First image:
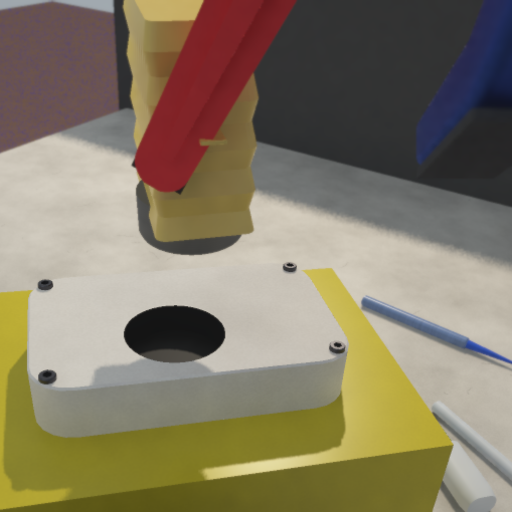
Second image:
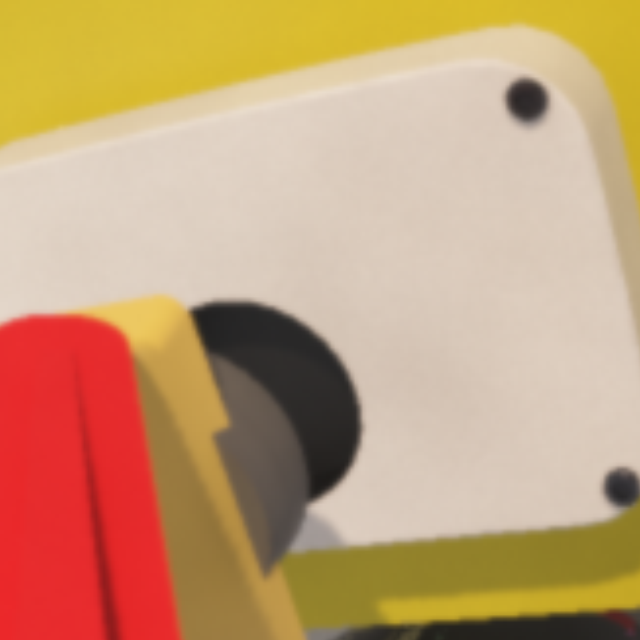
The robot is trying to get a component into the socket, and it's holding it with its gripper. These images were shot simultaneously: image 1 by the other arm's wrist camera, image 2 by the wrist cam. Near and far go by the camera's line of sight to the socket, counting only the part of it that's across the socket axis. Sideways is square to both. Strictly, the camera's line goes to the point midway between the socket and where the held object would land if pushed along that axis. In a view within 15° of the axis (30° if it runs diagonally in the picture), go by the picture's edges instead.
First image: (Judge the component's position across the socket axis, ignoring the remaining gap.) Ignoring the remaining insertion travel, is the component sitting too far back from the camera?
Yes.
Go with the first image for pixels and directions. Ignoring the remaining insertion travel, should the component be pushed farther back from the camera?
No.
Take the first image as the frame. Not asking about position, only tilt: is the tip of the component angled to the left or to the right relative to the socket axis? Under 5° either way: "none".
none
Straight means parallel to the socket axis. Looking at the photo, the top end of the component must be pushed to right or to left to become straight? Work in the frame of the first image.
right
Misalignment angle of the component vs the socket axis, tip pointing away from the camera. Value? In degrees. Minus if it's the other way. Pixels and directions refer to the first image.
2
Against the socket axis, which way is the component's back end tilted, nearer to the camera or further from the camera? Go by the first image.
Nearer
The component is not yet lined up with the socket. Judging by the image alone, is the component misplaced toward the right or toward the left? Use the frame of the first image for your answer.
Toward the right
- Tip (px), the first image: (192, 230)
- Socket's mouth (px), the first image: (174, 332)
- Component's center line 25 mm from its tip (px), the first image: (189, 144)
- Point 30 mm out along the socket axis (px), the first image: (174, 242)
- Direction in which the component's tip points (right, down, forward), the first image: [-0.03, 0.79, 0.62]
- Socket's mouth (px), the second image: (249, 408)
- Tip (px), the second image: (185, 459)
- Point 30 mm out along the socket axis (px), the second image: (156, 524)
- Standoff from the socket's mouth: 2.96 cm
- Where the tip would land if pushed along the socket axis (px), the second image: (276, 349)
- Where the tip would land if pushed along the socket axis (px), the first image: (191, 317)
